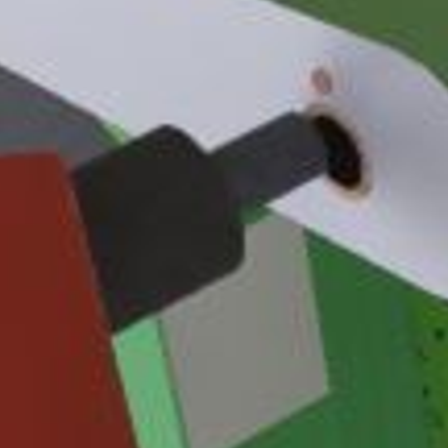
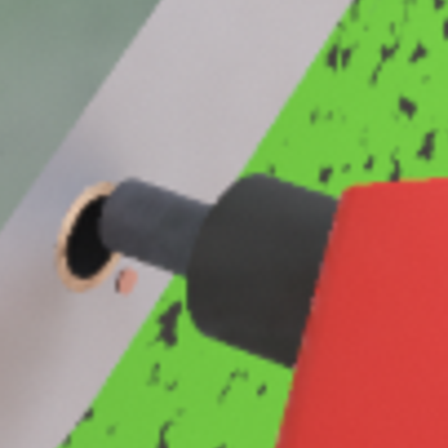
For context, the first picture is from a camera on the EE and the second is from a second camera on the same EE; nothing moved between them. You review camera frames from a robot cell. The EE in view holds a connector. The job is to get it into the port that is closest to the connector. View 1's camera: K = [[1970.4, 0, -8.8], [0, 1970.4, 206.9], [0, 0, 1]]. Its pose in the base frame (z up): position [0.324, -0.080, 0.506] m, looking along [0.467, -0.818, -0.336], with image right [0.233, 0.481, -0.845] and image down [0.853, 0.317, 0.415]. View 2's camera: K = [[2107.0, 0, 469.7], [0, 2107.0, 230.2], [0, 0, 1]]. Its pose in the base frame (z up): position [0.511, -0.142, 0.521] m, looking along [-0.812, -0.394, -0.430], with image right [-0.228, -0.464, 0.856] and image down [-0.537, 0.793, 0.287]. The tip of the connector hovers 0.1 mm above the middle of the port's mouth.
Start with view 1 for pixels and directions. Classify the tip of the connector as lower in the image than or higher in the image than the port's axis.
higher
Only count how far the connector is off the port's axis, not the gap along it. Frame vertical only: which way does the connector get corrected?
Toward the bottom
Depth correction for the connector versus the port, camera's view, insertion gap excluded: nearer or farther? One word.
nearer
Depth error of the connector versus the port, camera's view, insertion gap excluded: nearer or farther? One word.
farther
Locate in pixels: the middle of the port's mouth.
(336, 151)
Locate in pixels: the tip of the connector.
(313, 139)
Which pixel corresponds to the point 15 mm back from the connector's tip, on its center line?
(150, 222)
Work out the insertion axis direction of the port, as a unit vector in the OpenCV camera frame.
[0.85, -0.42, 0.34]
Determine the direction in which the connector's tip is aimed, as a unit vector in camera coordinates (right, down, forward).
[0.85, -0.42, 0.34]
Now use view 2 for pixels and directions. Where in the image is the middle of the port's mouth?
(93, 237)
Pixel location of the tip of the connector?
(115, 211)
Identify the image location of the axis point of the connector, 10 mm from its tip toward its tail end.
(227, 252)
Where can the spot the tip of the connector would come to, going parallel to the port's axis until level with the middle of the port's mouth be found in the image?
(113, 211)
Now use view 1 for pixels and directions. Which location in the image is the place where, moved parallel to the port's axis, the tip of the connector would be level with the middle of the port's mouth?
(314, 138)
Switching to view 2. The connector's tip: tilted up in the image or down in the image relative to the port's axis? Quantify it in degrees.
0°
